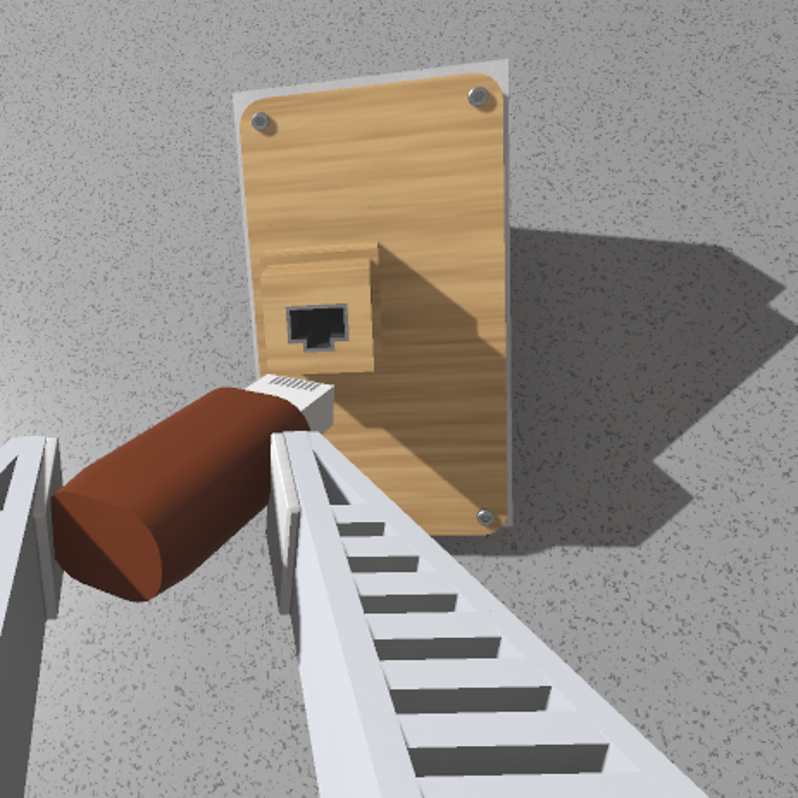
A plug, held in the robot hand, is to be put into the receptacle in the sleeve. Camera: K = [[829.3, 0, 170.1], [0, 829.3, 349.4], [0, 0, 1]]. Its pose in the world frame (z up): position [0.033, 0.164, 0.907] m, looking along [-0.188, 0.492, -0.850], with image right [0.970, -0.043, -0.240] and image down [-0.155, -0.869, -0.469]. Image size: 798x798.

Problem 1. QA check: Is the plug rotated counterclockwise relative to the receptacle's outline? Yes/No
No

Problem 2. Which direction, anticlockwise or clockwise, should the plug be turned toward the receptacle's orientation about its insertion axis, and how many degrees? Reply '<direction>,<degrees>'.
anticlockwise,5

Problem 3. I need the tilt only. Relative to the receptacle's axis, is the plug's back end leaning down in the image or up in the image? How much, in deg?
4 deg down

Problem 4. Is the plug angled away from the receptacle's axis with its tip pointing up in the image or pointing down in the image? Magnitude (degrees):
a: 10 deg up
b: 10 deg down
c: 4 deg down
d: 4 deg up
d

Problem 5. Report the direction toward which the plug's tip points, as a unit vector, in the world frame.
[0.44, 0.60, -0.66]

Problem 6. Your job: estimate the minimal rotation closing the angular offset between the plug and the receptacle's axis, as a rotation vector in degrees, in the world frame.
[0, 16, 14]

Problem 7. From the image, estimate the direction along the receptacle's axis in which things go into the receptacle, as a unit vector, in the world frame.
[0.08, 0.67, -0.74]

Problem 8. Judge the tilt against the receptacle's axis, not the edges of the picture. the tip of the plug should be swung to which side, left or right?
left
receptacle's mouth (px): [317, 323]
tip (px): [300, 398]
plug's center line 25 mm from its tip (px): [220, 457]
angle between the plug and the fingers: 36 deg
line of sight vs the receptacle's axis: 13 deg
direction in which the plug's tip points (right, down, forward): [0.56, -0.28, 0.78]
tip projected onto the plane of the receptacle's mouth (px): [321, 321]
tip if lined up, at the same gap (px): [295, 400]
